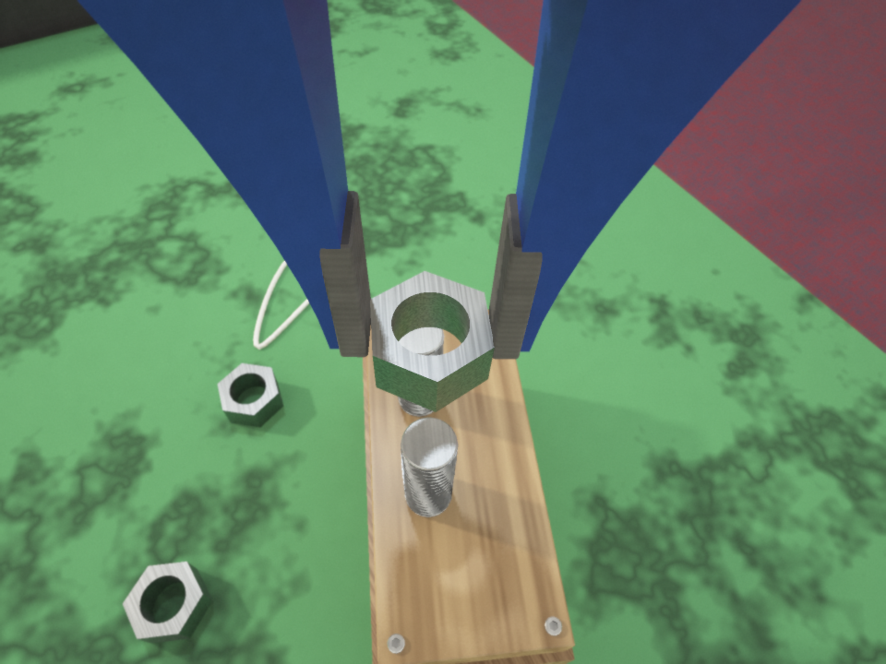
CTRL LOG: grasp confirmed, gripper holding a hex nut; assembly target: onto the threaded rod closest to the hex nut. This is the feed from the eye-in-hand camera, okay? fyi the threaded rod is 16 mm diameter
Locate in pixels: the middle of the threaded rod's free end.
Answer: [429, 442]

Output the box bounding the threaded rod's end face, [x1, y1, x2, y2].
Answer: [402, 418, 455, 467]

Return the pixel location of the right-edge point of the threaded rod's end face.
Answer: [455, 442]

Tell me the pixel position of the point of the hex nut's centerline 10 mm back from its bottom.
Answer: [430, 332]

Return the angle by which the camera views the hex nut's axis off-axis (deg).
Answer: 33 degrees

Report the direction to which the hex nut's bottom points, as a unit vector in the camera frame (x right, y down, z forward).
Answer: [-0.03, 0.57, 0.82]

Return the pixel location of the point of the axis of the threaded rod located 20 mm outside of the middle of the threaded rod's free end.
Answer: [429, 408]

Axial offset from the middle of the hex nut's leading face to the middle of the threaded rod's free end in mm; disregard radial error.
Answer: 31.2 mm

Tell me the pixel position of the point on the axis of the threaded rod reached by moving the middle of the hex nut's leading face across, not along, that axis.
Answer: [430, 386]

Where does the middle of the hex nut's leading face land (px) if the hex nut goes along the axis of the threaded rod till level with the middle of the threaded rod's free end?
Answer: [428, 415]

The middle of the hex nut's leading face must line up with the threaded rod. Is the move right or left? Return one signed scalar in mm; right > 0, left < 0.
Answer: 0.3

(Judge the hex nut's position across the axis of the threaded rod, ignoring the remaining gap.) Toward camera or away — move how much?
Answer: 7.9 mm toward the camera.

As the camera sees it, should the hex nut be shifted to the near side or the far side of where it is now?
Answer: the near side
